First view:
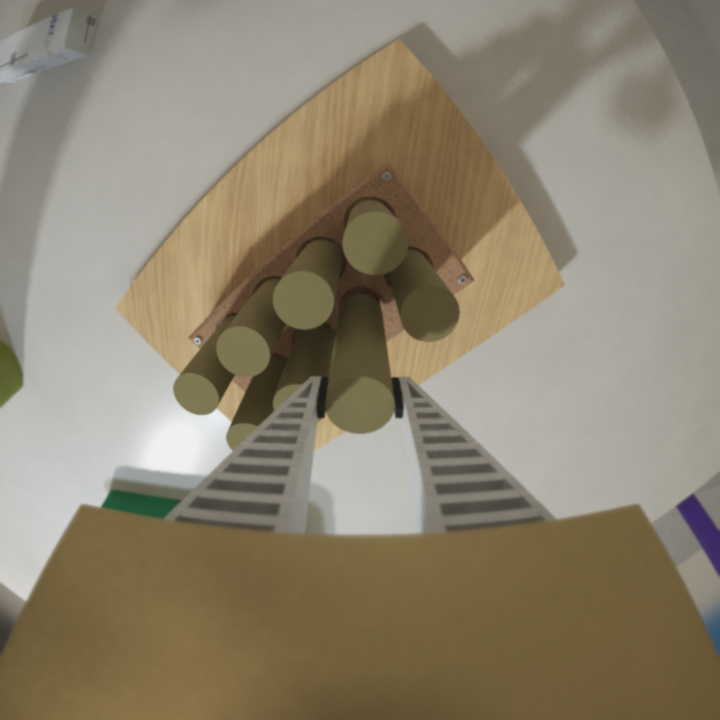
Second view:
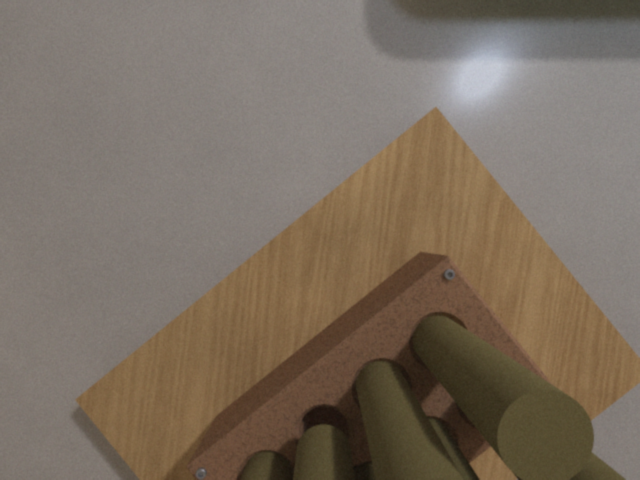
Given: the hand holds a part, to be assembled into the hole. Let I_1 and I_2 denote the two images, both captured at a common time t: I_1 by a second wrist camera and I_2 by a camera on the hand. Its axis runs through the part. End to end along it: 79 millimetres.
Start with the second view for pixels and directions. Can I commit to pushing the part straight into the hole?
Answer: Yes. It's lined up and straight, so guide it straight in.
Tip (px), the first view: (360, 314)
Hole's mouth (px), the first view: (360, 307)
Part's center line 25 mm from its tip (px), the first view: (360, 335)
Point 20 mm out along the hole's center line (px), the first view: (360, 321)
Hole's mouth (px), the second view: (324, 434)
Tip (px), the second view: (323, 451)
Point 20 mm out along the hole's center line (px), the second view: (324, 470)
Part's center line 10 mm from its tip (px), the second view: (324, 471)
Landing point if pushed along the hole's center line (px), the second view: (323, 434)
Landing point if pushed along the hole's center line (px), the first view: (360, 307)
